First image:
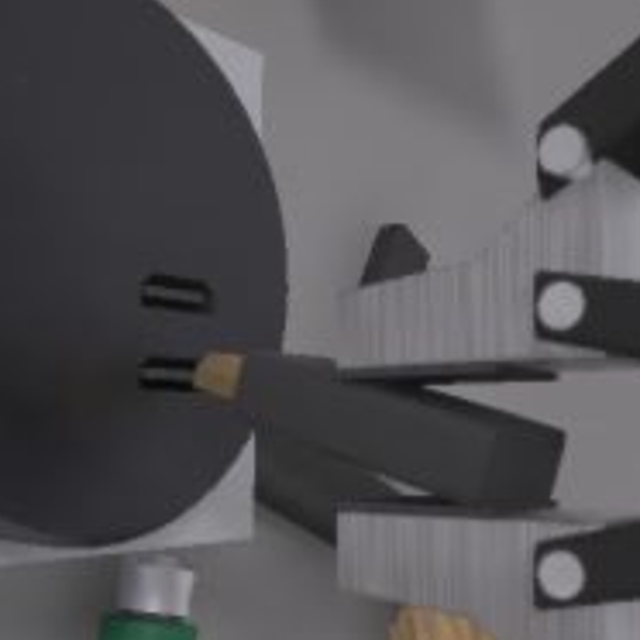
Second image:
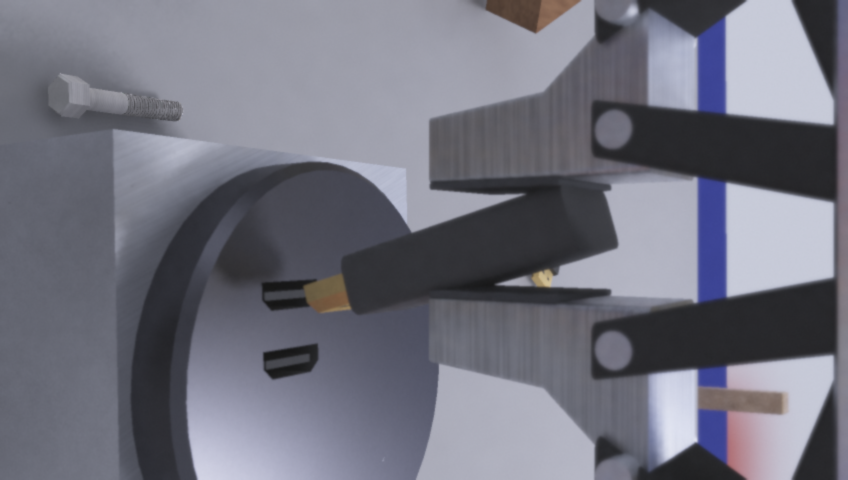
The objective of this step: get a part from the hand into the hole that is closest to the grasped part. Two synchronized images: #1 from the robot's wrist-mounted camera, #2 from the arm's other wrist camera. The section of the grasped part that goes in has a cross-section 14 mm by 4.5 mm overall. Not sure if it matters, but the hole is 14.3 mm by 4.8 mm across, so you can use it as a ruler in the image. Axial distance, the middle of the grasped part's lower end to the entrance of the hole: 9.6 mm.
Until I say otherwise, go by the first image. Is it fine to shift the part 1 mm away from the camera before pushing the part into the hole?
Not yet. That move goes the wrong way. Tilt the part's rear end 14 deg up in the image, pivoting on its leading end. Shift the part 1 mm toward the camera. Then push it straight in.

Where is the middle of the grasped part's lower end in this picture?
(232, 371)

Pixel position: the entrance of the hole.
(177, 374)

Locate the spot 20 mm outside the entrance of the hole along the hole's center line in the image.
(286, 372)

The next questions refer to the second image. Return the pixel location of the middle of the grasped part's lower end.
(332, 297)

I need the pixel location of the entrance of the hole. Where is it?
(290, 294)

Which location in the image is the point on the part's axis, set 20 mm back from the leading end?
(434, 265)

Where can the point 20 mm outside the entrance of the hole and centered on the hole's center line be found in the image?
(389, 295)

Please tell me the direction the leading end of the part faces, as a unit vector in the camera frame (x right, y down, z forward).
[-0.82, 0.27, 0.50]

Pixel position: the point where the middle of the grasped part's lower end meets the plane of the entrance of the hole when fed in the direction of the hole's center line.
(287, 297)

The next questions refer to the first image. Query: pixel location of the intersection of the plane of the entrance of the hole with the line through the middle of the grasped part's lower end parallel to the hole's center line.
(182, 372)

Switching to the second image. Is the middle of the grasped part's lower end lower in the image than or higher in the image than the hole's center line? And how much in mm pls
0 mm
